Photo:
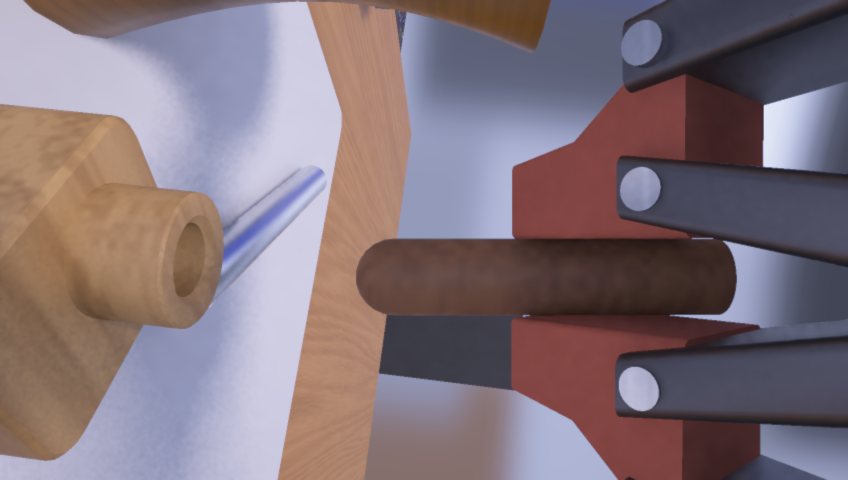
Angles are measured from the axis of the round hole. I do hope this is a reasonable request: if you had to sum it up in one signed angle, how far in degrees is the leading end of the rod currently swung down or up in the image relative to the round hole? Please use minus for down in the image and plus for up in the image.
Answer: -7°
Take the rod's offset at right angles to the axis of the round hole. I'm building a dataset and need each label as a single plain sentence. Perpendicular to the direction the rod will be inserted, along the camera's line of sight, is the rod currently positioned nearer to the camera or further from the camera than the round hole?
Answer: It is positioned nearer to the camera.
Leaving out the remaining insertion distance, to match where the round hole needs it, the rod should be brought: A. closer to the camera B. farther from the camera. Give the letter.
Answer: B
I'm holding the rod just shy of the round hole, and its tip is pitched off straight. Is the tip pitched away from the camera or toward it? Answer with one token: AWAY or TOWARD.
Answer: TOWARD
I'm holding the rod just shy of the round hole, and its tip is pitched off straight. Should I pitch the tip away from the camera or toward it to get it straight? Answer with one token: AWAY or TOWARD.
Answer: AWAY
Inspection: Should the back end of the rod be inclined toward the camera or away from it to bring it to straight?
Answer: The back end should be inclined 4° toward the camera.
